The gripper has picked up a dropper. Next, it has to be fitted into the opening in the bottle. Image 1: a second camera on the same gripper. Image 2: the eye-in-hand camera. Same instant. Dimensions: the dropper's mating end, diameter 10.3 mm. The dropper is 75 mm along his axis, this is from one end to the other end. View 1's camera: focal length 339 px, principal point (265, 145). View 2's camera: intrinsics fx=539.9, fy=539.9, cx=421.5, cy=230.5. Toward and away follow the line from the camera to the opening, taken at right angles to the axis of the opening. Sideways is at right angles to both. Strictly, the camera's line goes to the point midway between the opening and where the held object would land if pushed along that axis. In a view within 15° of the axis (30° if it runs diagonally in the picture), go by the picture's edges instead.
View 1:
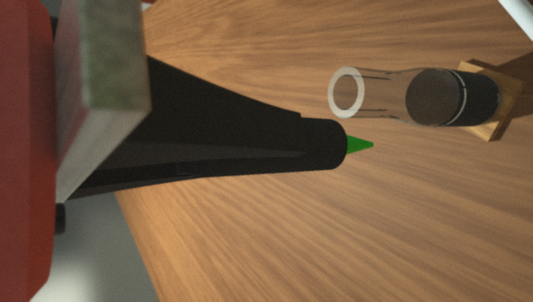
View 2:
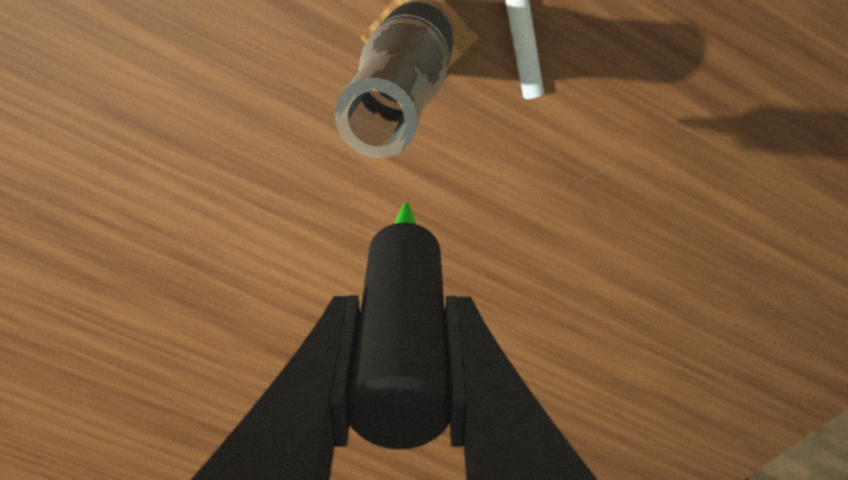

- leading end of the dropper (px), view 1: (371, 144)
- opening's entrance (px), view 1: (344, 92)
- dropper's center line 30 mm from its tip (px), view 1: (317, 144)
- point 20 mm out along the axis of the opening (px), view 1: (307, 90)
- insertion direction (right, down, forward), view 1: [0.86, -0.03, 0.51]
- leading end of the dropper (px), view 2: (406, 205)
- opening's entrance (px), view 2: (375, 119)
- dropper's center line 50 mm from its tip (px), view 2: (402, 319)
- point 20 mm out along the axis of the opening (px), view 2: (360, 148)
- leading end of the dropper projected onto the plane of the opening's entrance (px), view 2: (406, 205)
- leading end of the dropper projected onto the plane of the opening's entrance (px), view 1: (372, 144)
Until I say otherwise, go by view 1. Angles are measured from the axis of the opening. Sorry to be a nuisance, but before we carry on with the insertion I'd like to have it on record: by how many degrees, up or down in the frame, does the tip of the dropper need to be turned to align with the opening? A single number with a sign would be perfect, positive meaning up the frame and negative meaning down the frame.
+2°
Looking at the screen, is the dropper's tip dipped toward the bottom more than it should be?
Yes
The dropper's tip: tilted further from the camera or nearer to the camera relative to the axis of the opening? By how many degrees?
further, 6°
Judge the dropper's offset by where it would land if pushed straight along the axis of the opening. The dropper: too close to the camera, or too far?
Too close
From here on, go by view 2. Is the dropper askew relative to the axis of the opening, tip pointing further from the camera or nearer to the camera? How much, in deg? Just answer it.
further, 2°
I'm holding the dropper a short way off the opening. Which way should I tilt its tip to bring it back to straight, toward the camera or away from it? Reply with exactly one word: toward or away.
toward
